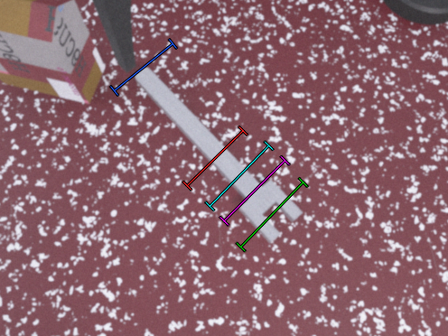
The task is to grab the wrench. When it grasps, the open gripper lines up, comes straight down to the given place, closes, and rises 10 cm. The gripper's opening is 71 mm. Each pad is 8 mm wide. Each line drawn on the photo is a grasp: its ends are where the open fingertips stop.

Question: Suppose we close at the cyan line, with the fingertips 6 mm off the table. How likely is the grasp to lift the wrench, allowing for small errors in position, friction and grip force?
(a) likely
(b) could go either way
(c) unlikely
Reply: a
